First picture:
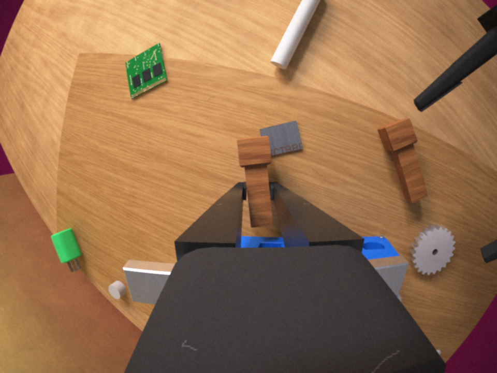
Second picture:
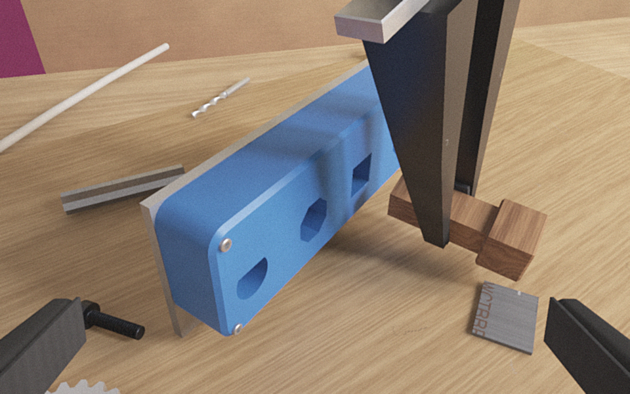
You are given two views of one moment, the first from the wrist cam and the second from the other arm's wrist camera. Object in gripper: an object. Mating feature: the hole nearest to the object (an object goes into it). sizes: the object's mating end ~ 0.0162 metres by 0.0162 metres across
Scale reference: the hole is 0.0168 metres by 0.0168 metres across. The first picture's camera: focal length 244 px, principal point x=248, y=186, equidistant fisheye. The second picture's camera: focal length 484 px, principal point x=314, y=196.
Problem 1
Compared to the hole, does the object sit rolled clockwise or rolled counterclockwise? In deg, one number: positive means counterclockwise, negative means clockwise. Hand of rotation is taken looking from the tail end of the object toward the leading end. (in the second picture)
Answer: 14
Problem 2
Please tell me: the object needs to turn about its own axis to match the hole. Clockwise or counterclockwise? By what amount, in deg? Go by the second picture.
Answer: 14° clockwise
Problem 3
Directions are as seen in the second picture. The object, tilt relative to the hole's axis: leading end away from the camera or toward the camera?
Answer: toward
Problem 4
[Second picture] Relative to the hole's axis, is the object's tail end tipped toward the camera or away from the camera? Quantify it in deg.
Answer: 6° away
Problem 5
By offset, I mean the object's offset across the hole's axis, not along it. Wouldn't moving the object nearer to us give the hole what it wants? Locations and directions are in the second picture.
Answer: Yes
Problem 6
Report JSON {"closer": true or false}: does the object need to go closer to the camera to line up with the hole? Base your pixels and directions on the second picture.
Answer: {"closer": true}
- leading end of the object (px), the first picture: x=261, y=224
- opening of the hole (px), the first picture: x=269, y=246
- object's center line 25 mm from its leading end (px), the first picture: x=258, y=191
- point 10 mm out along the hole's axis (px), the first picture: x=269, y=234
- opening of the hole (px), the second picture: x=361, y=175
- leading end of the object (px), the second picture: x=395, y=192
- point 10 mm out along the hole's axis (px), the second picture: x=380, y=183
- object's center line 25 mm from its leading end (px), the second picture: x=446, y=213
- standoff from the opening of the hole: 15.4 mm
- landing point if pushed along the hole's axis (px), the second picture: x=367, y=181
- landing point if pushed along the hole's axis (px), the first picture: x=262, y=242
